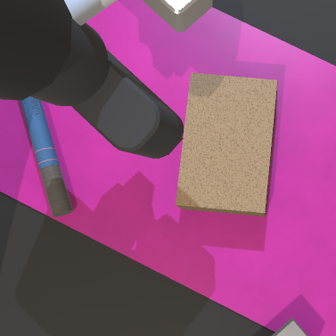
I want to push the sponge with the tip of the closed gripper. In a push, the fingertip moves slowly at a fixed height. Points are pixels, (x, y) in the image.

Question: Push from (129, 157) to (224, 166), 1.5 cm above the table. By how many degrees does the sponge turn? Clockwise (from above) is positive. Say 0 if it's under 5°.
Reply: -35
